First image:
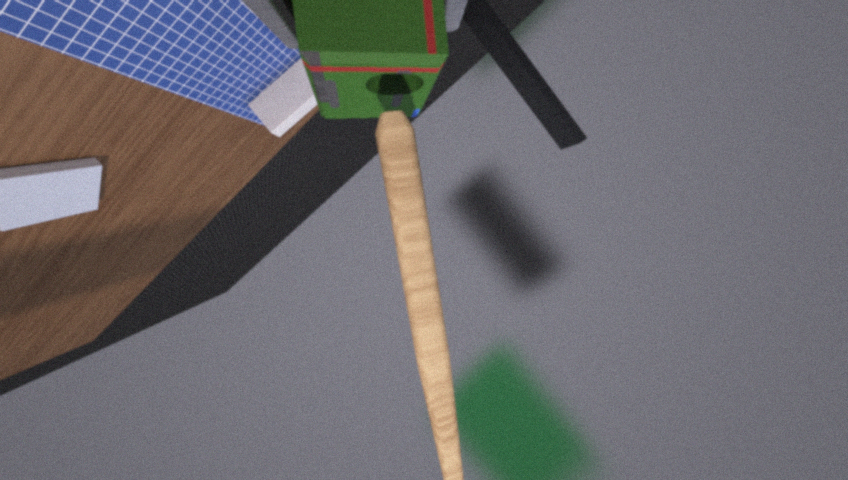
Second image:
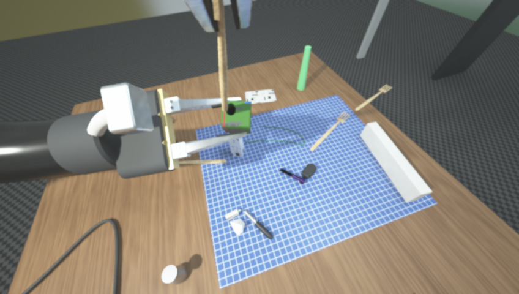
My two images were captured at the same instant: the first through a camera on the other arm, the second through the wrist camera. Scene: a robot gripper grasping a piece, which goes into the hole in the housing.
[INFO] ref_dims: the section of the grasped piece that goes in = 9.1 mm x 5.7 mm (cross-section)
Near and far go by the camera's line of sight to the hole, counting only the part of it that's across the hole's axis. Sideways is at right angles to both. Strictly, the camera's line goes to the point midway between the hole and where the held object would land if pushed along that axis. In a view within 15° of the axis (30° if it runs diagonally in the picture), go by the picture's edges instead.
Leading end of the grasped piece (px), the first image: (391, 113)
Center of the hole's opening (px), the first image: (395, 84)
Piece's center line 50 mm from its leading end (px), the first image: (426, 315)
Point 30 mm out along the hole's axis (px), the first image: (407, 208)
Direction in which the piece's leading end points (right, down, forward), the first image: [-0.16, -0.97, -0.19]
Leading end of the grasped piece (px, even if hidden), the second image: (225, 108)
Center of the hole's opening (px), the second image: (230, 109)
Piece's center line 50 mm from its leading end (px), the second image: (224, 87)
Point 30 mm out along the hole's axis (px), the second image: (227, 100)
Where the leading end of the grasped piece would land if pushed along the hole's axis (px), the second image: (226, 110)
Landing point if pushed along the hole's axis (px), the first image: (387, 73)

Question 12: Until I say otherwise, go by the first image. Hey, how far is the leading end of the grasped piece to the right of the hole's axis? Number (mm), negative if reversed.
-1.4

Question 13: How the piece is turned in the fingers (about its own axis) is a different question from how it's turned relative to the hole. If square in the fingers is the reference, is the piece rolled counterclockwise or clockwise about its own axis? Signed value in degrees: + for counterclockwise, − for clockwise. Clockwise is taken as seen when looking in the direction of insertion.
-11.8

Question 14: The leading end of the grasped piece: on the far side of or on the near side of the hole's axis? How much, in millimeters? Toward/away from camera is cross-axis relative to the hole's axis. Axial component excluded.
Near side, 5.4 mm

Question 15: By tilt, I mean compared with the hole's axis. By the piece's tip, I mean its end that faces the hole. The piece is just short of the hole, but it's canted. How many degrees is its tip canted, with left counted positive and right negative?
+4.0°

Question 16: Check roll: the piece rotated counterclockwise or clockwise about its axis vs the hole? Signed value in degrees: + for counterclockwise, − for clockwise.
-3.6

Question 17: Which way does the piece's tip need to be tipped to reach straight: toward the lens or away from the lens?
Away from the lens, by 7.3°.

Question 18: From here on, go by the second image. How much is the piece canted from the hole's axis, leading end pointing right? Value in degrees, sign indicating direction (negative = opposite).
-8.1

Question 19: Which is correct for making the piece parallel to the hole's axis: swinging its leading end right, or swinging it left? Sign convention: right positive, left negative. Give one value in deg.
+8.1
